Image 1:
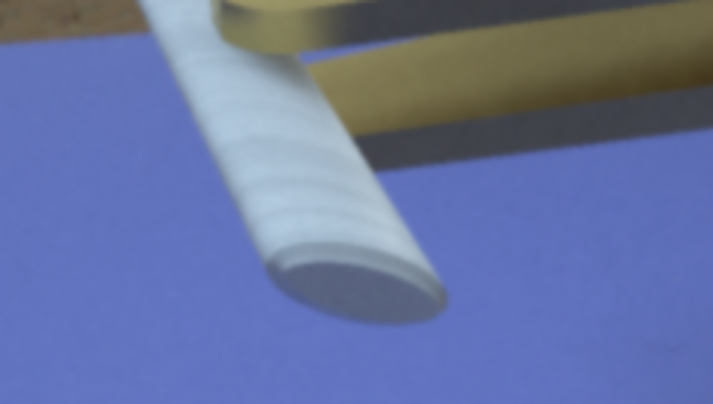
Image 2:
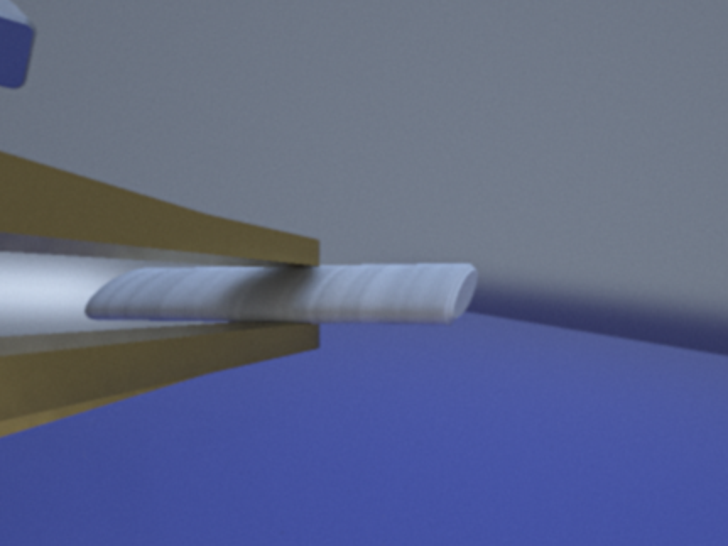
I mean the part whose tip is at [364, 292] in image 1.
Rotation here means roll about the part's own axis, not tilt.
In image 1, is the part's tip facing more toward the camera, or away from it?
toward
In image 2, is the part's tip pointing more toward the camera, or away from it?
away
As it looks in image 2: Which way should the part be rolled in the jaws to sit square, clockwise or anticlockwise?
clockwise
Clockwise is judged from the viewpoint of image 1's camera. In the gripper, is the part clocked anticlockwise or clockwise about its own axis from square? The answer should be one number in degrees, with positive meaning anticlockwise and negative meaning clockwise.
-29.5
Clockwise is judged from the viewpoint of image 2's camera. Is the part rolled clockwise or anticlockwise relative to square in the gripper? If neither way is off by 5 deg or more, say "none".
anticlockwise
